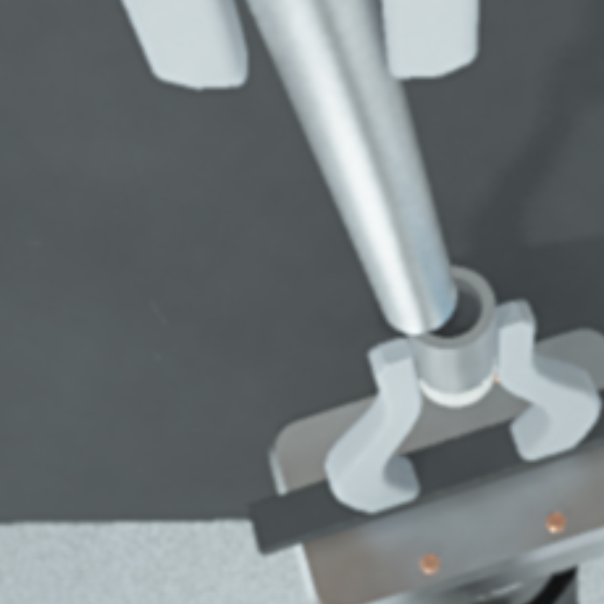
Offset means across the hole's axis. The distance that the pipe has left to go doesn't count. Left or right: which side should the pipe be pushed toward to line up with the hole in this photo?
right
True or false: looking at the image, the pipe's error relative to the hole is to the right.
False
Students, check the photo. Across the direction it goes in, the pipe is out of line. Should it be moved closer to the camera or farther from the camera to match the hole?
Farther
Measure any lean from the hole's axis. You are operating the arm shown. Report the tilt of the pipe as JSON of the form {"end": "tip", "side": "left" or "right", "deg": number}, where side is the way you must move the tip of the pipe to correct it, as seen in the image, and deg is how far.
{"end": "tip", "side": "left", "deg": 5}
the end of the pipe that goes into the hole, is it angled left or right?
right
